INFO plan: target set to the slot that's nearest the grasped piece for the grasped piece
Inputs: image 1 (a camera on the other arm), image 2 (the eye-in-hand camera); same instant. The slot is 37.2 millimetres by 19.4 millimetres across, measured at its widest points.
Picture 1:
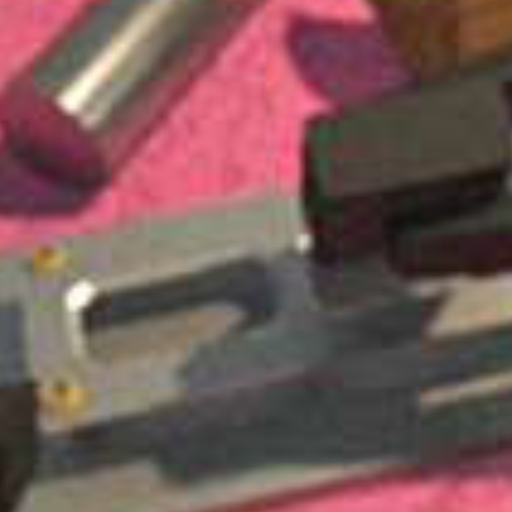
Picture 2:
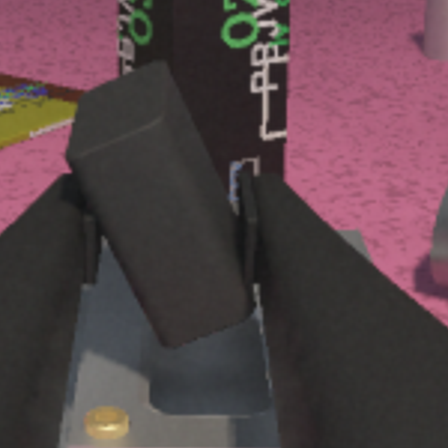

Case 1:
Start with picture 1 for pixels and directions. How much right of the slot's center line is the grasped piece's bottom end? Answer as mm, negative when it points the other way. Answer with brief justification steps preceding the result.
Bottom at (395, 213), slot at (404, 254)
Gap along the axis ≈ 12.2 mm
Pushed straight in, it lands at (399, 258)
Its miss has a component of 5.0 px left
Scale that way ≈ 5.27 px/mm
Offset = 5.0 / 5.27 = 0.9 mm
Answer: -0.9

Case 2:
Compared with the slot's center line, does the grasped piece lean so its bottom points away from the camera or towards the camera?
Away

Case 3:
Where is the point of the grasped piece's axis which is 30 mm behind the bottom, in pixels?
(408, 148)

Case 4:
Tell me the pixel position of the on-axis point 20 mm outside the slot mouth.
(397, 180)

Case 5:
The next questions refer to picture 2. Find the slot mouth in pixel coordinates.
(208, 353)

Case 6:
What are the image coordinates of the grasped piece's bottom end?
(206, 286)

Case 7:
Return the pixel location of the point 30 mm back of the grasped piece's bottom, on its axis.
(129, 129)

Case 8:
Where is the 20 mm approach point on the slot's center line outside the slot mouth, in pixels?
(210, 245)

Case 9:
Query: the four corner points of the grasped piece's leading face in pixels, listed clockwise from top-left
(163, 260), (242, 228), (256, 316), (163, 352)

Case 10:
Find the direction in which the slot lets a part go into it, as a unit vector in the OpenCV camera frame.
[-0.01, 0.98, 0.21]

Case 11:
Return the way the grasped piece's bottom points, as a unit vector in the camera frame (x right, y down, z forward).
[0.41, 0.89, 0.22]

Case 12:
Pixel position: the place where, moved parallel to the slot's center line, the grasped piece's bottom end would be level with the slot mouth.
(204, 350)

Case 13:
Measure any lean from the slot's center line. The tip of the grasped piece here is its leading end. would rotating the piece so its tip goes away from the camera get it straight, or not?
no

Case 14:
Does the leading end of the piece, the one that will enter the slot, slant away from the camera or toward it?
away
